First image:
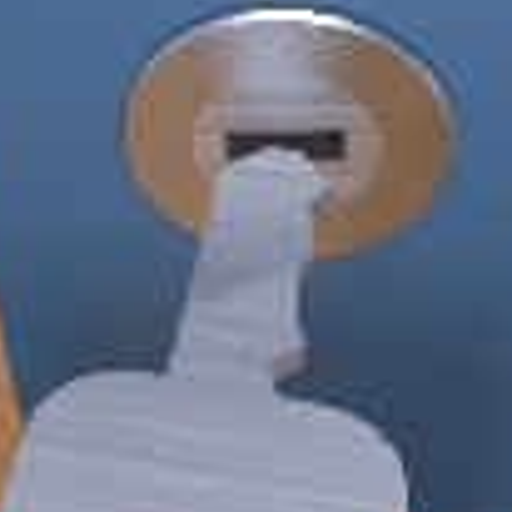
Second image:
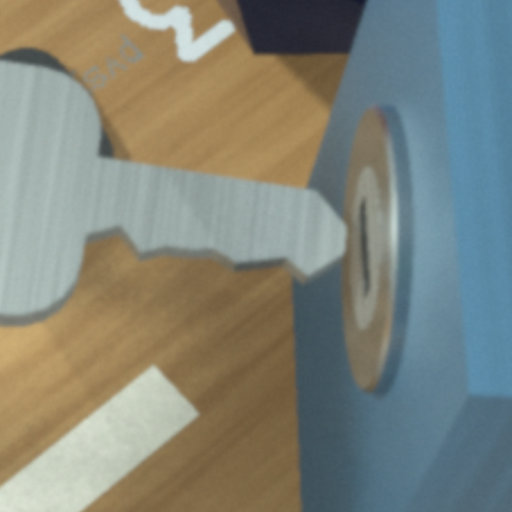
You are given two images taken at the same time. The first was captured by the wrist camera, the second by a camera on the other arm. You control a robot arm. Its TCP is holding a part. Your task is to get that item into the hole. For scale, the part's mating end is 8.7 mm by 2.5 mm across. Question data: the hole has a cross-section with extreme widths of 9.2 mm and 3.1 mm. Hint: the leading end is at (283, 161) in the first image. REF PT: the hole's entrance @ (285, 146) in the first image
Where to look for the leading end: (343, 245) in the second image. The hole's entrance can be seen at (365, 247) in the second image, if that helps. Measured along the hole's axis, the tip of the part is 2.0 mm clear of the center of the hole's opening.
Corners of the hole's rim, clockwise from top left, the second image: (365, 194), (370, 287), (365, 301), (359, 209)
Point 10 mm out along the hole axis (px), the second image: (254, 242)
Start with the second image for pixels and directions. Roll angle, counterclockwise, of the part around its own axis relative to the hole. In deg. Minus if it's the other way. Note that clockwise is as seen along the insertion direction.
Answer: -5
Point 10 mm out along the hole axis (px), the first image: (280, 241)
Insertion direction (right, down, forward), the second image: [1.00, 0.05, -0.05]
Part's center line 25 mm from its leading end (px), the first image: (223, 428)
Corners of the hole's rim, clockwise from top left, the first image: (224, 131), (344, 131), (345, 160), (227, 160)
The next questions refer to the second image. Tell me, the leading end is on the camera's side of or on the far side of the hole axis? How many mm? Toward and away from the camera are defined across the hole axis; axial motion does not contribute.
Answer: Camera's side, 0.2 mm
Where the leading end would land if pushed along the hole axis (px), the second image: (365, 246)
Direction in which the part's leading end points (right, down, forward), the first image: [0.23, -0.63, 0.74]
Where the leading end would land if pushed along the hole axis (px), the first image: (284, 143)
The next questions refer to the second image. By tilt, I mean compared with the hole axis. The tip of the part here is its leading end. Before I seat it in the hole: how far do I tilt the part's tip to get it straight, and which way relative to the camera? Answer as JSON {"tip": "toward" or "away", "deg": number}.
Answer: {"tip": "away", "deg": 3}
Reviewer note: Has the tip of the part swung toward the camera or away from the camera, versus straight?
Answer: The tip has swung 3° toward the camera.
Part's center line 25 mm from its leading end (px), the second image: (68, 201)
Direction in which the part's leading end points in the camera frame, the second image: [0.98, 0.15, -0.12]
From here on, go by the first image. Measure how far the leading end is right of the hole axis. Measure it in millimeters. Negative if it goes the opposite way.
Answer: 0.0
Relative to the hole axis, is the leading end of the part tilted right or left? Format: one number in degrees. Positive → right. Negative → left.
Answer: 7
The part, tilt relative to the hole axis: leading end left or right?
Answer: Right
